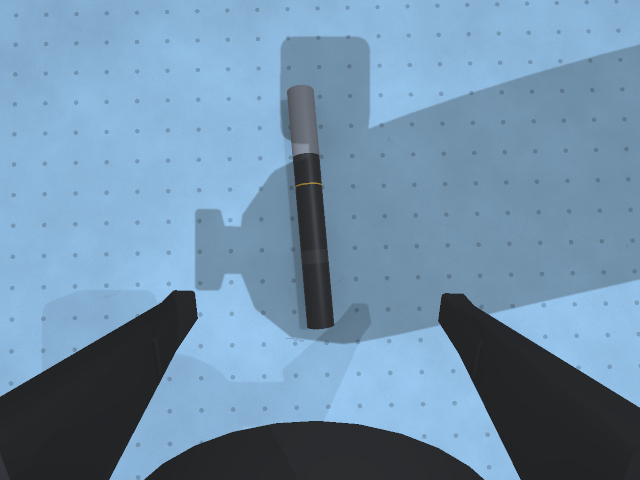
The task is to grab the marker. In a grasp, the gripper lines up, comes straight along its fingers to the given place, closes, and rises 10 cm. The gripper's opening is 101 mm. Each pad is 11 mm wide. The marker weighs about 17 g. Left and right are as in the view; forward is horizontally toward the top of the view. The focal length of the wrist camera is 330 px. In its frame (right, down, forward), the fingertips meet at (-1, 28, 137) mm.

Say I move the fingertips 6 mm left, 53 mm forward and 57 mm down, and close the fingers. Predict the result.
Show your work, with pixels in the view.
Open fingertips: (224, 200) and (393, 202)
Their height above the table: 7 mm
Way in: clear.
The fingers overlap it by 11 mm from their tips.
Width at the pads: 16 mm
Once gripped, the pads press on it about 10° from head-on.
Weight: about 17 g
Center of mass: (310, 206)
The pads can hold that.
Answer: It's held firmly, and lifts cleanly.
